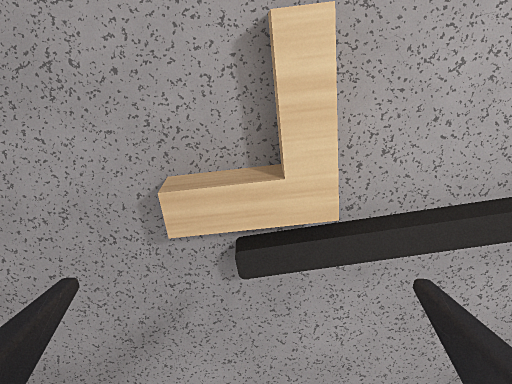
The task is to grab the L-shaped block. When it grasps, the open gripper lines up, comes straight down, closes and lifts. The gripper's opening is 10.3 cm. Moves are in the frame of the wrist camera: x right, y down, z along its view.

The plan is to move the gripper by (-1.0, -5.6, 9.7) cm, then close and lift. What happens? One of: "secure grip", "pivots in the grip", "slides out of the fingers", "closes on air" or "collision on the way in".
collision on the way in

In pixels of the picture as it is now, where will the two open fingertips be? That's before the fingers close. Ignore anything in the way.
(146, 144) and (322, 146)

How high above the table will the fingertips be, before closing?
1.0 cm

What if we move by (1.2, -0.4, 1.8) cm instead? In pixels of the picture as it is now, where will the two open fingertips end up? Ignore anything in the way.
(137, 257) and (424, 259)

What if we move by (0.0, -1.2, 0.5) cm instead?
(87, 242) and (405, 244)

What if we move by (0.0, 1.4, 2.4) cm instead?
(111, 302) and (384, 302)

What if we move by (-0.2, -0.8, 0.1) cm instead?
(74, 257) and (405, 258)
